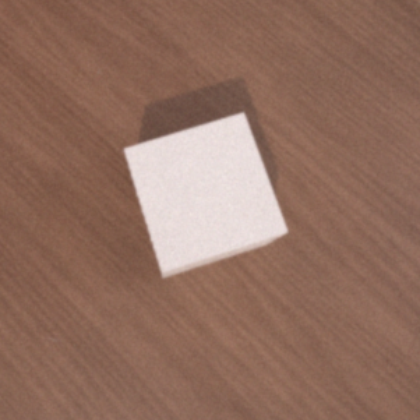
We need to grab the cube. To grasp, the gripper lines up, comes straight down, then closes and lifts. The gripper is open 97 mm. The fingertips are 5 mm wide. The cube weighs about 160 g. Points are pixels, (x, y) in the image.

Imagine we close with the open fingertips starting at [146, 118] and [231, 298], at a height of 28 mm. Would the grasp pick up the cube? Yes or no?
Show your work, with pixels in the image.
Way in: clear.
The fingers overlap it by 29 mm from their tips.
Width at the pads: 57 mm
Once gripped, the pads press on it about 5° from head-on.
Weight: about 160 g
Center of mass: [200, 200], 7 mm horizontally from the middle of where it's gripped
The pads can hold that.
Answer: Yes
